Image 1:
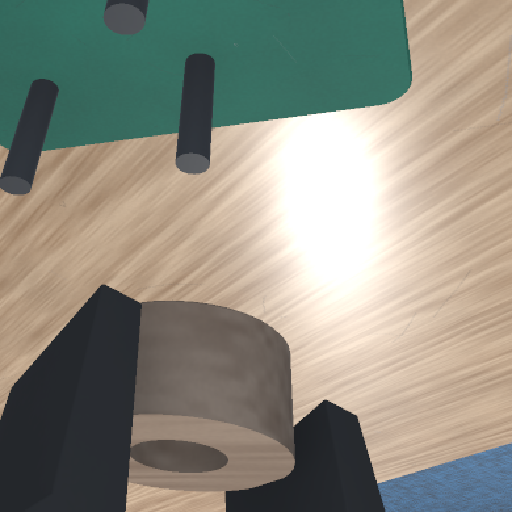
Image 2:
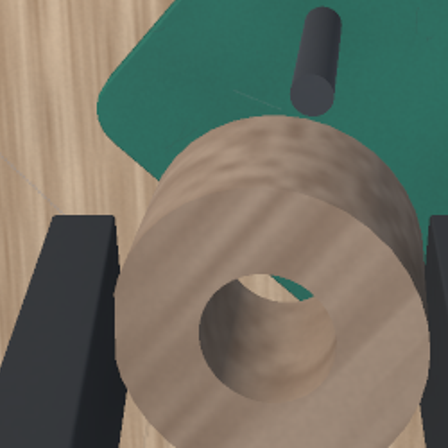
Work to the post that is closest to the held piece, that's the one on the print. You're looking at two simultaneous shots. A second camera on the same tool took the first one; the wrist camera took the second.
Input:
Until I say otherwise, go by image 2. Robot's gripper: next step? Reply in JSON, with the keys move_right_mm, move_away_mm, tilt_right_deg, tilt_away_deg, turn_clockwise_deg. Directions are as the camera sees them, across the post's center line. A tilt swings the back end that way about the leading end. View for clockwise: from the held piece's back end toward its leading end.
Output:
{"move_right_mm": 0.6, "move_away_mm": -1.0, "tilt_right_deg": 0, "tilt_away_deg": 0, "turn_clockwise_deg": 0}

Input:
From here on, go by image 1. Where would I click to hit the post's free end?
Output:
(192, 163)

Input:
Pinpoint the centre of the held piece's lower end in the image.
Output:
(185, 348)

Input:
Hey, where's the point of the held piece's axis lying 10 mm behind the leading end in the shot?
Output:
(180, 424)

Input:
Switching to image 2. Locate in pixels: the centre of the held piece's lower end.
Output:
(282, 246)

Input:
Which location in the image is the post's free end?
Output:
(311, 95)

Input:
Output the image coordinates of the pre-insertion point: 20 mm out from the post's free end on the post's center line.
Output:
(299, 172)

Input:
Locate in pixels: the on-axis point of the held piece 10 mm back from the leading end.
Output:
(271, 310)

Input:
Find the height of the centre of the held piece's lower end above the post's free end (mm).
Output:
33.1 mm

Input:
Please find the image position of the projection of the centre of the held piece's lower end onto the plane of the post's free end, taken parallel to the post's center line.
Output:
(307, 101)

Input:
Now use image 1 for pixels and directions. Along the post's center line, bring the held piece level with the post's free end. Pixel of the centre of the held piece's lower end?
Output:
(198, 162)
